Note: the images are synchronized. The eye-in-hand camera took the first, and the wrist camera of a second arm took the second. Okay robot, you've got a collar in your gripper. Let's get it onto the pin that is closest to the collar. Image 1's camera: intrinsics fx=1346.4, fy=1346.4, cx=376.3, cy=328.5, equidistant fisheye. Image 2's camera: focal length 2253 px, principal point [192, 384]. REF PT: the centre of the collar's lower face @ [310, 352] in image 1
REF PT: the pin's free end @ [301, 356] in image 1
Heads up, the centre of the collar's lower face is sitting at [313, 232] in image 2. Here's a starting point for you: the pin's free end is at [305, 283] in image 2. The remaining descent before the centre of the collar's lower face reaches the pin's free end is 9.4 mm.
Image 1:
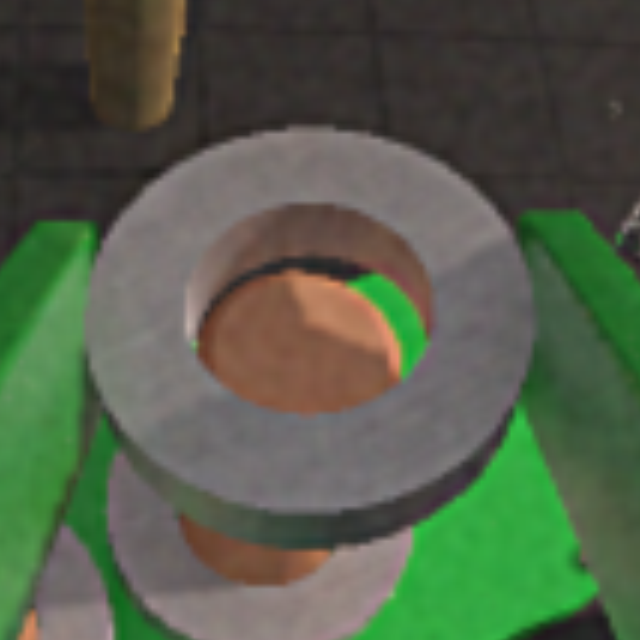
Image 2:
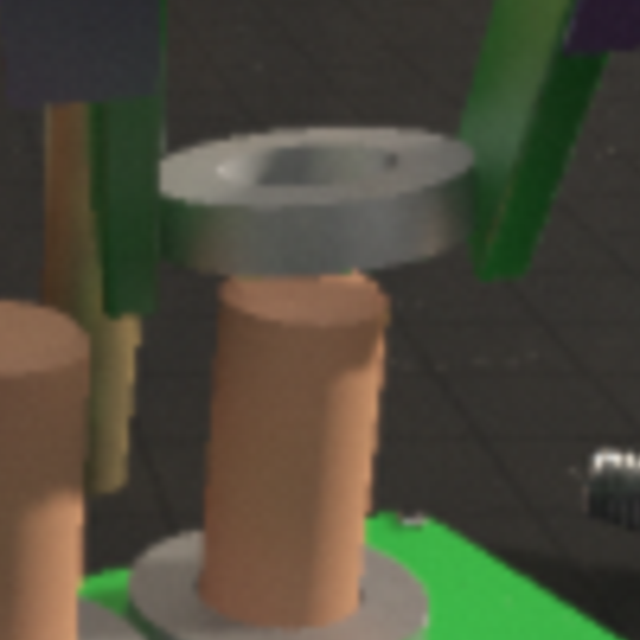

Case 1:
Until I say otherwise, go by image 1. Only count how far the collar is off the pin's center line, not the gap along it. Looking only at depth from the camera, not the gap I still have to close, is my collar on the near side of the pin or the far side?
It's on the near side.

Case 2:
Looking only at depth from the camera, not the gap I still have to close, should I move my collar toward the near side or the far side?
Toward the far side.

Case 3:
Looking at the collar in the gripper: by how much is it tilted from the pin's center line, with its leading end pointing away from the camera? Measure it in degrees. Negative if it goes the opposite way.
-2

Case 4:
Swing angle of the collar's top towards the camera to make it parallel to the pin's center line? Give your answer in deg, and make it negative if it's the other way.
+2

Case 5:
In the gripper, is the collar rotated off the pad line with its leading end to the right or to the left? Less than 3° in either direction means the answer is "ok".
ok

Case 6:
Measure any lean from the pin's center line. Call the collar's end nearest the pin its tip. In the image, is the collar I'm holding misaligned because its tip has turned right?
Yes

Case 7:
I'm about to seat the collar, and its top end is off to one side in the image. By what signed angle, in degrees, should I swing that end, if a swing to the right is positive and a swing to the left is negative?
8°
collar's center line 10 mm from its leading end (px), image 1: [309, 305]
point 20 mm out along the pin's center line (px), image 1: [323, 273]
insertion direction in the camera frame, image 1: [-0.17, 0.46, 0.87]
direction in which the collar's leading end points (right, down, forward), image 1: [-0.03, 0.52, 0.85]
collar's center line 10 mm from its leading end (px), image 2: [309, 167]
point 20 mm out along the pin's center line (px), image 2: [316, 156]
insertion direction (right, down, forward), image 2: [-0.06, 0.93, 0.36]
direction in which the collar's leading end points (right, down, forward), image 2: [0.08, 0.95, 0.32]
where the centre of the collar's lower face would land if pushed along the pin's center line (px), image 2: [308, 292]
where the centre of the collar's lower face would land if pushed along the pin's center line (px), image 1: [300, 388]

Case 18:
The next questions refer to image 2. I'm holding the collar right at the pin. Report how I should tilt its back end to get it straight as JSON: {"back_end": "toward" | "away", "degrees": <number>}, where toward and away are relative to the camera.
{"back_end": "toward", "degrees": 2}

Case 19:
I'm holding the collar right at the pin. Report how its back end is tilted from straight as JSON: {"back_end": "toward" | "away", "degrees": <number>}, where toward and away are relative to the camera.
{"back_end": "away", "degrees": 2}
